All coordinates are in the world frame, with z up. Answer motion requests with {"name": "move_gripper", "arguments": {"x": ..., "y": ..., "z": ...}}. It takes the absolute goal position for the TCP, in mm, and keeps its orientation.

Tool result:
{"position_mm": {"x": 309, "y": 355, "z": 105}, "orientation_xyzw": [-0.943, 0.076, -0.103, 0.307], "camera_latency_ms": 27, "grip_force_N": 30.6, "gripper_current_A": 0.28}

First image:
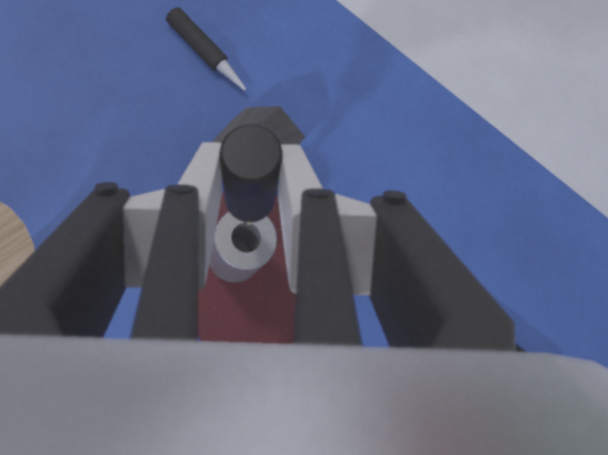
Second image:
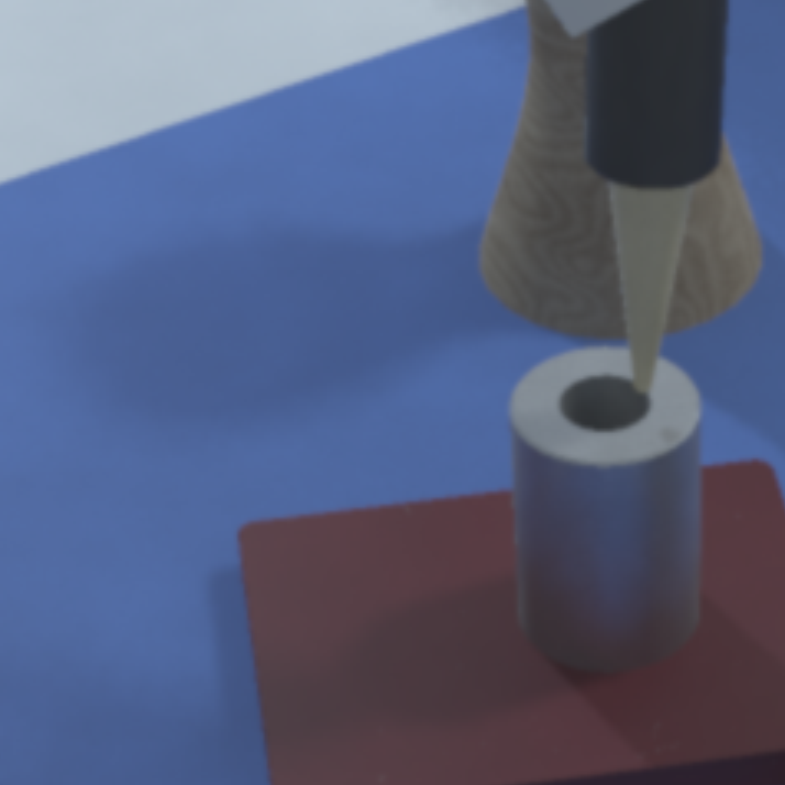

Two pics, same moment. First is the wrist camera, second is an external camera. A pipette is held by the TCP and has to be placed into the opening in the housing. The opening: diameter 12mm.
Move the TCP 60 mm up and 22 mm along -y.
{"name": "move_gripper", "arguments": {"x": 309, "y": 333, "z": 165}}
